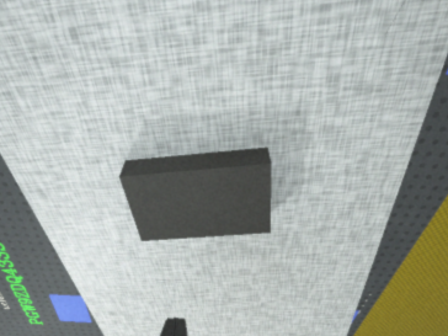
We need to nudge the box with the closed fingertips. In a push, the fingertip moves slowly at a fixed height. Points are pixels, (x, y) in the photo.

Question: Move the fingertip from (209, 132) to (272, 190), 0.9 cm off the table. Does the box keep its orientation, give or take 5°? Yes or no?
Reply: No
